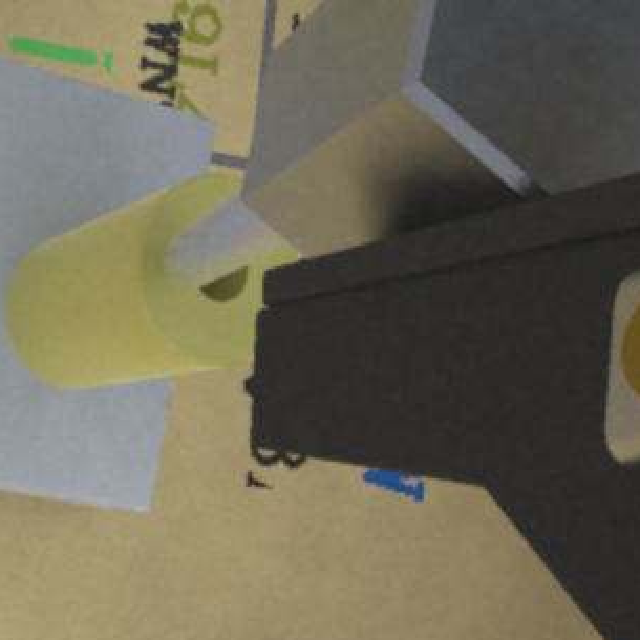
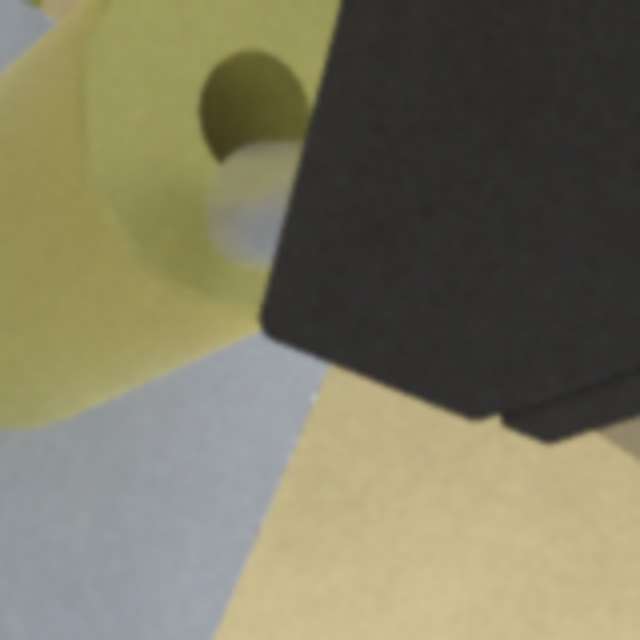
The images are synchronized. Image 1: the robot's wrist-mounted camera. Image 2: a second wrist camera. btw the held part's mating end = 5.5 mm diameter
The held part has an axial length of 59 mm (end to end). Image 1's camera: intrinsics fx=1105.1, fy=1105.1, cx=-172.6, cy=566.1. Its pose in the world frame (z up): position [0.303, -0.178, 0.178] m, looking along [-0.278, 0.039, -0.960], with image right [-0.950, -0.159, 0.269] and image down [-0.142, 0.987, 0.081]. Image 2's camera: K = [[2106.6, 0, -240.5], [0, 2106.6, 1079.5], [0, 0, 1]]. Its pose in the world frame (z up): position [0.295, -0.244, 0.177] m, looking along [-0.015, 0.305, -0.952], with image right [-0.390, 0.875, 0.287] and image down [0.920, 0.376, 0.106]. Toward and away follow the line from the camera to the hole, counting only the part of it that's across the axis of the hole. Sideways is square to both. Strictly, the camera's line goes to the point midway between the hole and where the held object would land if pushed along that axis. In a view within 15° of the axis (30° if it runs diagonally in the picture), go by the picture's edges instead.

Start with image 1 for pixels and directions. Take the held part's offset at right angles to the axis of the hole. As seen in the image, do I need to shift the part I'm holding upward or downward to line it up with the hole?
downward

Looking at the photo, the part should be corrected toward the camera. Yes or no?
No

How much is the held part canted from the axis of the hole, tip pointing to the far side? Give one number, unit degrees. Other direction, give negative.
17
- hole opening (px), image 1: (221, 270)
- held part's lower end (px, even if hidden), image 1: (191, 259)
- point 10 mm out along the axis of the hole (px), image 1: (289, 250)
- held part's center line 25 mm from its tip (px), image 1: (293, 198)
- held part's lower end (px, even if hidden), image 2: (255, 205)
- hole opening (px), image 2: (255, 116)
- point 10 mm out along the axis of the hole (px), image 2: (370, 41)
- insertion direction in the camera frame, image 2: [-0.29, -0.11, 0.95]
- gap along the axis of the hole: 3 mm
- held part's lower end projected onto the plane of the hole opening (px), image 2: (222, 223)
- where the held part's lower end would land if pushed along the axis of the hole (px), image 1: (173, 265)

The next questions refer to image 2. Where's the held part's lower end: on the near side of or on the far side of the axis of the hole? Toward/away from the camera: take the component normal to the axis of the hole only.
near side

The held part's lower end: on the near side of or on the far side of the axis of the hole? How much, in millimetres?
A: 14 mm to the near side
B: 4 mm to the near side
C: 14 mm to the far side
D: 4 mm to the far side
B
